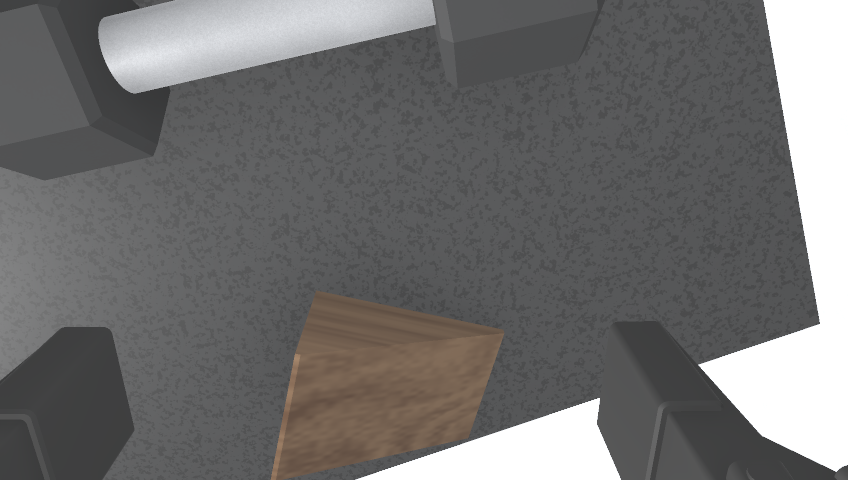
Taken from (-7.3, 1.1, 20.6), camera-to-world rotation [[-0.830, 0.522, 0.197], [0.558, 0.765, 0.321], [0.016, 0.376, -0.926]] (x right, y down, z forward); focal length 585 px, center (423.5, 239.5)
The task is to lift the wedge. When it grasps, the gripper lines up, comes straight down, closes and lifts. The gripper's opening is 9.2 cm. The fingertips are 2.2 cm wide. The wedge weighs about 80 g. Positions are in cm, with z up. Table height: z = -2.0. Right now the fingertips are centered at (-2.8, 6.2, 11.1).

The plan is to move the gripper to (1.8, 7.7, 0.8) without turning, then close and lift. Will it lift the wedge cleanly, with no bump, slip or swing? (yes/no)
no
